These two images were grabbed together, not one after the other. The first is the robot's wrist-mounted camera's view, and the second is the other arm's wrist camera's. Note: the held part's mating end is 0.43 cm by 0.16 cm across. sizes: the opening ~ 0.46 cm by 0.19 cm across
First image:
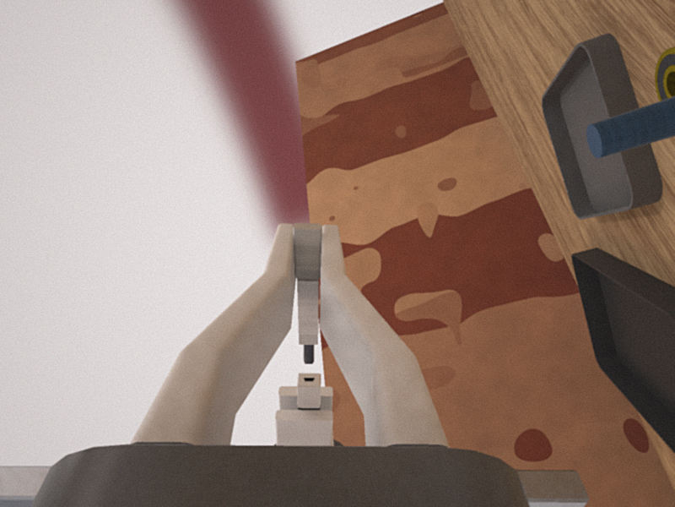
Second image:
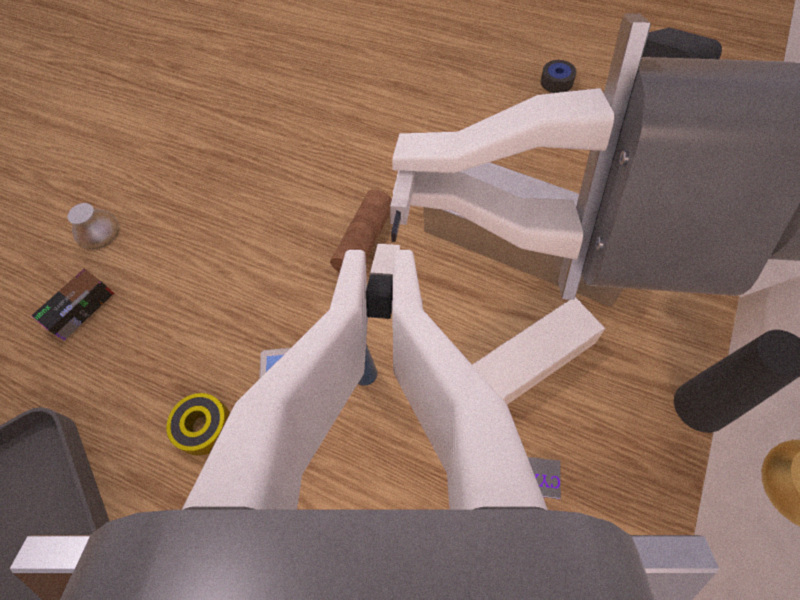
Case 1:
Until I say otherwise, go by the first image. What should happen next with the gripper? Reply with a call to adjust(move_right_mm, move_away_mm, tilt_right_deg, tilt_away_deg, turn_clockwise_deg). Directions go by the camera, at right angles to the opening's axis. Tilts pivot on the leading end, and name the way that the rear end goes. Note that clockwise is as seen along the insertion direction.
adjust(0.0, 0.0, 0, 0, 0)
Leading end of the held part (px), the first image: [308, 362]
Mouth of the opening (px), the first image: [309, 379]
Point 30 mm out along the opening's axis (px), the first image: [308, 329]
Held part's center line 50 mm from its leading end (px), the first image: [307, 263]
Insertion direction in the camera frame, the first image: [-0.03, 0.79, 0.62]
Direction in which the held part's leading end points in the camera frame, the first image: [-0.03, 0.79, 0.62]
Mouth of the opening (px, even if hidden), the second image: [389, 256]
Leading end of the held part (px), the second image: [393, 237]
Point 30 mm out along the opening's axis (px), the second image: [400, 207]
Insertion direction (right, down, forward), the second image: [-0.11, 0.64, -0.76]
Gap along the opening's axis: 10.8 mm
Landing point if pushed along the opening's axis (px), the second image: [389, 256]
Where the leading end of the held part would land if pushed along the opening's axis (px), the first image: [309, 379]
